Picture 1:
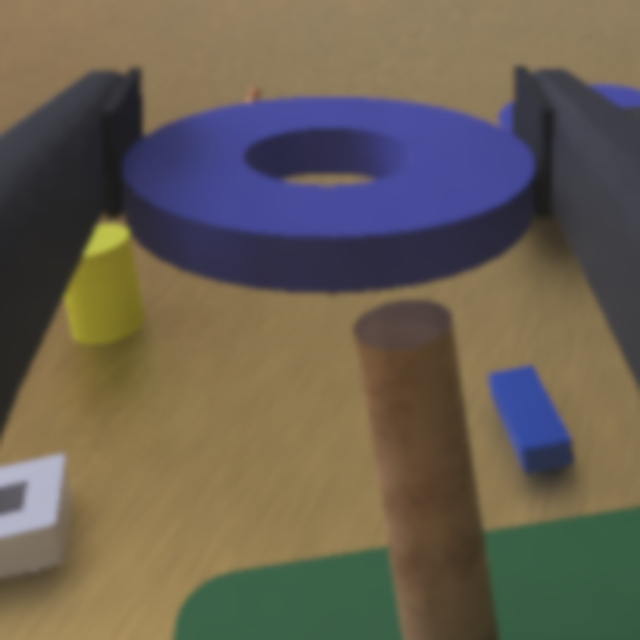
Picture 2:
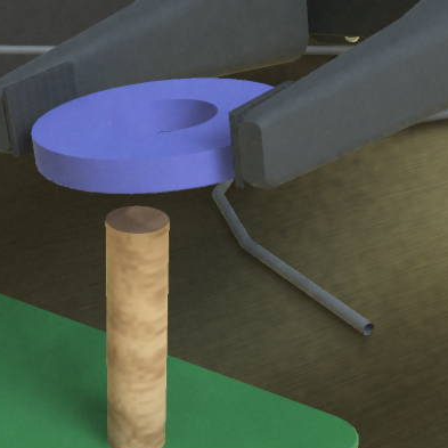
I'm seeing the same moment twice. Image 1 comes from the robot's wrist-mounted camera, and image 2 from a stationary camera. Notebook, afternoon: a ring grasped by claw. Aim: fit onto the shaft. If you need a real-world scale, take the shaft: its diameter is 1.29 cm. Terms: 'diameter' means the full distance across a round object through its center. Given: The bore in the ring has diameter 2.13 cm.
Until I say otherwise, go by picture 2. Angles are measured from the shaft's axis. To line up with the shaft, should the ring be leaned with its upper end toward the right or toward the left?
Its upper end should be leaned toward the right.
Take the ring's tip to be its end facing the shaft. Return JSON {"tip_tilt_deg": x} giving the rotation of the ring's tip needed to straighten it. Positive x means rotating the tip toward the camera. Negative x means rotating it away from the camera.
{"tip_tilt_deg": -4.6}
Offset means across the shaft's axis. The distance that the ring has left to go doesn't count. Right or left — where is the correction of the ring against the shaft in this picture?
Left
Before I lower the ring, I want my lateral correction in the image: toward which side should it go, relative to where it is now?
The left.
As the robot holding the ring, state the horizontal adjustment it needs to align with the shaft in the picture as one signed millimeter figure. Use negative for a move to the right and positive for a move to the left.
+5.6 mm
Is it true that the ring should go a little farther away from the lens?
Yes
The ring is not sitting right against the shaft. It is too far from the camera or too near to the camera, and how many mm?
Too near to the camera, by 4.0 mm.
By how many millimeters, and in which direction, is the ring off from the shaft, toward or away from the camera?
4.0 mm toward the camera
